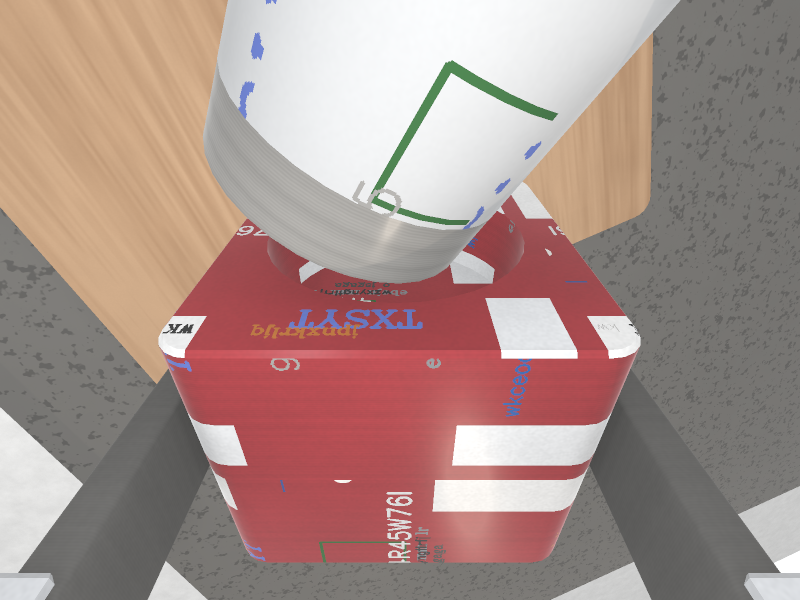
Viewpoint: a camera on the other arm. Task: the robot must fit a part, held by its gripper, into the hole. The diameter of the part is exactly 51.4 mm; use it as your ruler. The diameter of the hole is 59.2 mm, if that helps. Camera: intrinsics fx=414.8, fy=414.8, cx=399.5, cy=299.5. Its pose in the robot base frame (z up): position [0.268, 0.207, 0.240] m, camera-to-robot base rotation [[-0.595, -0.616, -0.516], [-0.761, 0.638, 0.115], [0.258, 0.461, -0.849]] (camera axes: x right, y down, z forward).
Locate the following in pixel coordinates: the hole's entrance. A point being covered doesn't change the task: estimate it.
(396, 231)
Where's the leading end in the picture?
(345, 185)
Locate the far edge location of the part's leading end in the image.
(359, 130)
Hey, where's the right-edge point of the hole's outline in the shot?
(518, 228)
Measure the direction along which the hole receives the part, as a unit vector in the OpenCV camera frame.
[0.00, 0.83, 0.56]
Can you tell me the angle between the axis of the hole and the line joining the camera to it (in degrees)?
65
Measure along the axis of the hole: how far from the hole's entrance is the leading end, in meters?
0.0149 m
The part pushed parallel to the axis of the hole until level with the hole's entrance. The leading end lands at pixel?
(350, 252)
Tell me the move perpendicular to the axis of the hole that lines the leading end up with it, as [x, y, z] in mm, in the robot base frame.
[-6.7, -10.3, -7.7]
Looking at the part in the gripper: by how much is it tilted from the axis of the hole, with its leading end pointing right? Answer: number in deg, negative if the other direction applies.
-27
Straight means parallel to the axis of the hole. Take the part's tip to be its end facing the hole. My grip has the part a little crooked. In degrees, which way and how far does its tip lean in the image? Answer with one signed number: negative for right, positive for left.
27°
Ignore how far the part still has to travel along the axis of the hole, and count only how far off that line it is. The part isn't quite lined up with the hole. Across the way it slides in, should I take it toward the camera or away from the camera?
away
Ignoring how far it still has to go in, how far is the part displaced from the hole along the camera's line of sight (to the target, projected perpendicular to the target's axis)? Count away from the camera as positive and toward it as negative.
-9.9 mm
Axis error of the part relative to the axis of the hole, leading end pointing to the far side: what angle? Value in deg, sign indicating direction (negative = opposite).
17
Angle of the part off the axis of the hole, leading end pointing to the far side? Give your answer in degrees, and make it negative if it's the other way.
17
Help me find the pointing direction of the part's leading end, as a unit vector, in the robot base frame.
[-0.42, 0.81, -0.42]
